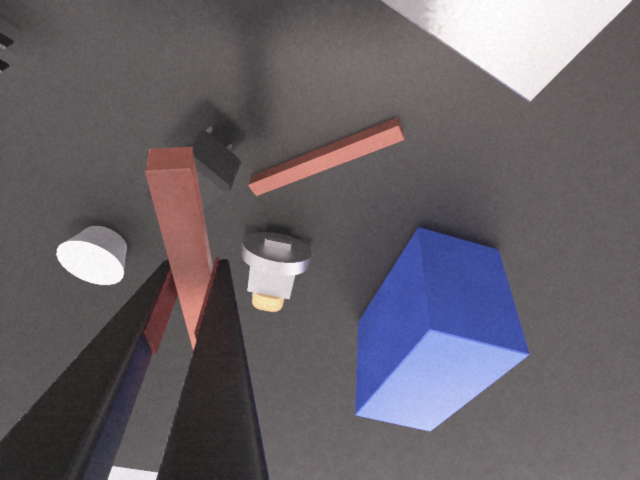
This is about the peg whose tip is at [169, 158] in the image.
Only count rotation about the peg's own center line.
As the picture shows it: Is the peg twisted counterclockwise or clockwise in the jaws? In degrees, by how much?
11° counterclockwise
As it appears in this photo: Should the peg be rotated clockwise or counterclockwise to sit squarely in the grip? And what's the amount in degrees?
11° clockwise
